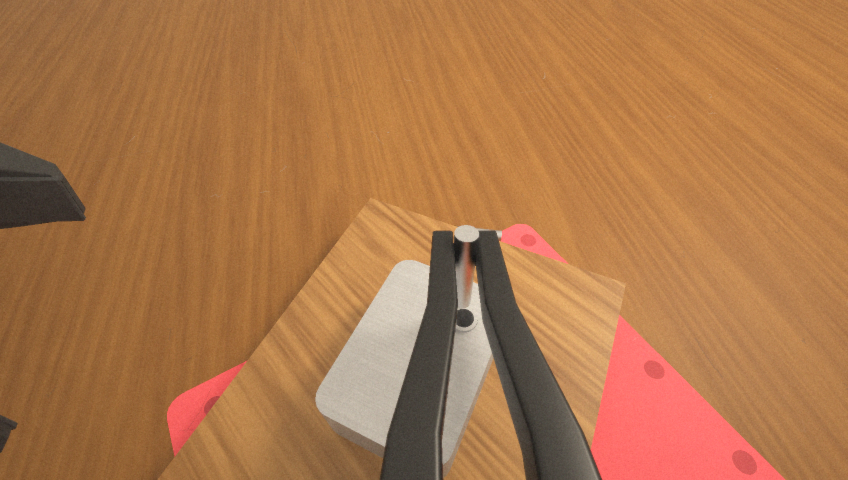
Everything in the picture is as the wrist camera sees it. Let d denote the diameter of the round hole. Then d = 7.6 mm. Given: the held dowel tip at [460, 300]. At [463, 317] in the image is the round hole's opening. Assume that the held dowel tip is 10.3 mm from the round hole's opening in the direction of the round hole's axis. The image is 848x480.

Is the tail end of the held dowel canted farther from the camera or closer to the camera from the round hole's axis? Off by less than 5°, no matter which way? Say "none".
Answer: farther
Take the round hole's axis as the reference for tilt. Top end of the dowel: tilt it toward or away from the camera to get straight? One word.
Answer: toward
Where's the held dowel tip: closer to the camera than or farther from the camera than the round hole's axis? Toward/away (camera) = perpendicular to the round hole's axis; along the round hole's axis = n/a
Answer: farther
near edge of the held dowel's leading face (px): [459, 308]
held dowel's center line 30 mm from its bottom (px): [466, 239]
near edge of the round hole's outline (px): [462, 327]
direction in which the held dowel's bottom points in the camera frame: [0.00, 0.71, 0.70]
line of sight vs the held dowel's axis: 38°
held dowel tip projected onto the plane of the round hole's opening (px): [459, 314]
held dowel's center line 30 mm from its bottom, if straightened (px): [464, 248]
